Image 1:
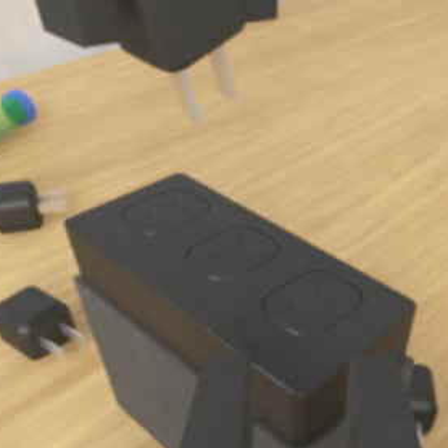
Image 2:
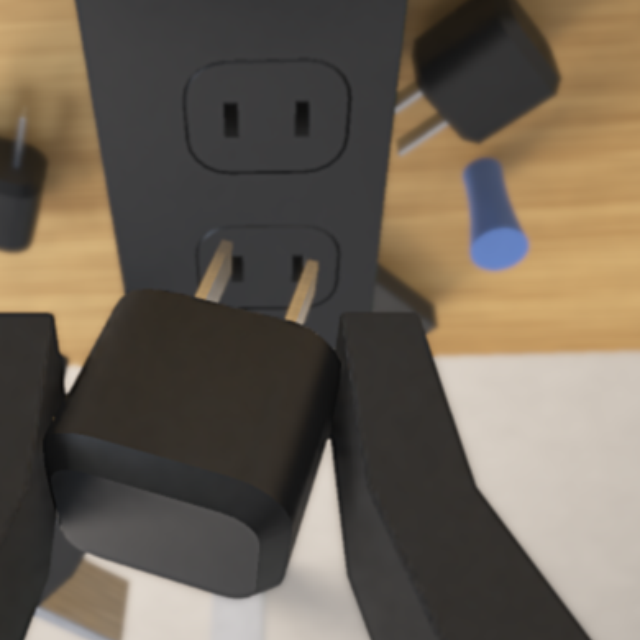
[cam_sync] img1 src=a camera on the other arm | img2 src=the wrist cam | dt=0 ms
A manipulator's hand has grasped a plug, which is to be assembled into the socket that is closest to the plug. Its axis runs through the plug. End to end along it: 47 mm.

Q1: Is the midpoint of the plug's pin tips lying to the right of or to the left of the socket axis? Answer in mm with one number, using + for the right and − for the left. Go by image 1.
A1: -2.7
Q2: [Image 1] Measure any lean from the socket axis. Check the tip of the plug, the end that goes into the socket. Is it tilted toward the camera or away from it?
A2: Away from it
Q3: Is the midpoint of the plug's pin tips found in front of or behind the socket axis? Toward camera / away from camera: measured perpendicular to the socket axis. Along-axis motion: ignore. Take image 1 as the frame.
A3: behind
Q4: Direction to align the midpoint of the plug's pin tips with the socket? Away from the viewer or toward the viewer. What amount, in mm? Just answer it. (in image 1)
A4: toward, 4.6 mm
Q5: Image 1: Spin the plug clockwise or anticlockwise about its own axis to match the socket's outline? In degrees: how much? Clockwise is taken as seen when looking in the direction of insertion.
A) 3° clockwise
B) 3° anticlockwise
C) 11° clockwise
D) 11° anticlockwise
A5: B
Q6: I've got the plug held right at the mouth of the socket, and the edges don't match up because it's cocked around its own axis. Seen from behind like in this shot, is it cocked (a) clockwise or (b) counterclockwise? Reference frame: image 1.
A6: a
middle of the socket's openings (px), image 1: (233,251)
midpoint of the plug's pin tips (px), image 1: (211,108)
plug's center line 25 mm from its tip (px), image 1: (180,9)
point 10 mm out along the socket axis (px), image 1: (230,224)
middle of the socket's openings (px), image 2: (266,119)
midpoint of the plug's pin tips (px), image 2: (269,265)
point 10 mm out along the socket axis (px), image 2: (266,153)
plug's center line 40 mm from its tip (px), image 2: (175,488)
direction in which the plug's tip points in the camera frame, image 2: [0.33, -0.74, 0.58]
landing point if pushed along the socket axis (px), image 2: (270,93)
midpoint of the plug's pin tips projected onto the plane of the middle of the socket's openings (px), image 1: (224,244)
